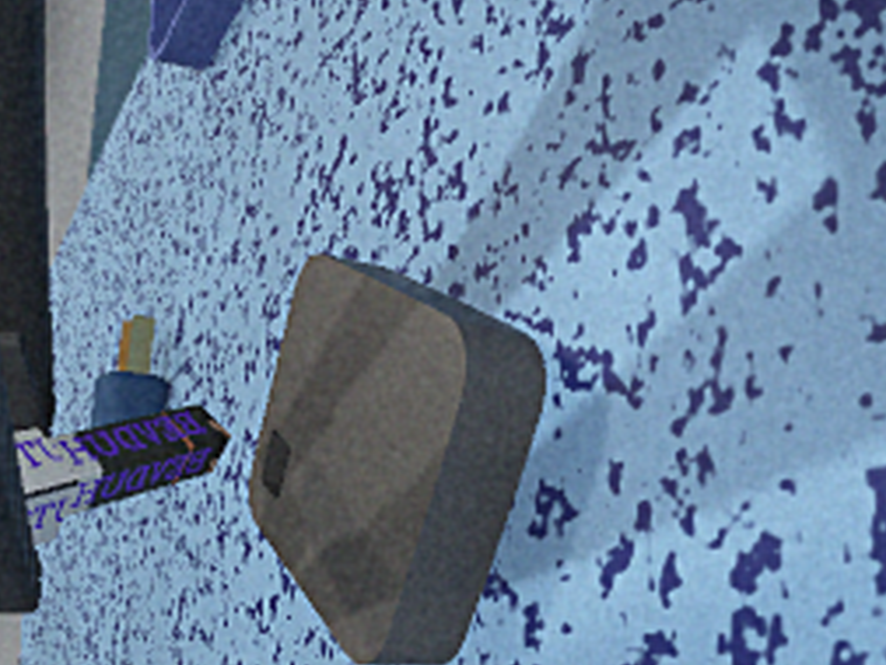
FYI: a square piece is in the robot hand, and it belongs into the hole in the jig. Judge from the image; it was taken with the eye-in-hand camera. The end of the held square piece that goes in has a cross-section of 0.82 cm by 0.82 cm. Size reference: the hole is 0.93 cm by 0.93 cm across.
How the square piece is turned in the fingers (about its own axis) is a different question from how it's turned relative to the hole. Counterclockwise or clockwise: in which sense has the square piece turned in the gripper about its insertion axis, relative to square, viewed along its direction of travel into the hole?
Counterclockwise
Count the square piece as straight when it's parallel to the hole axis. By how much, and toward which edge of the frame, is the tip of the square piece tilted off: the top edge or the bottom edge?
15° toward the top edge
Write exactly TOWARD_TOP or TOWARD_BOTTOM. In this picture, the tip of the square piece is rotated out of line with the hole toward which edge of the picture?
TOWARD_TOP
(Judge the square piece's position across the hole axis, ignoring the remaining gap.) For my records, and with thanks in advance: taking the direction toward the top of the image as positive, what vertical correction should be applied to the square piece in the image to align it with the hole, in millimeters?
-3 mm
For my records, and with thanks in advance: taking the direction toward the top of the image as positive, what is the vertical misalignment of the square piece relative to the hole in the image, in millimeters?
+3 mm
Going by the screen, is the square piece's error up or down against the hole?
The error is up on the screen.
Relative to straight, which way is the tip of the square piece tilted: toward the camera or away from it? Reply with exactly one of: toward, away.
away
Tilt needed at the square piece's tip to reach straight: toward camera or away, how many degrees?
Toward, 29°
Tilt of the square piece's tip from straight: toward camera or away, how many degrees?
Away, 29°
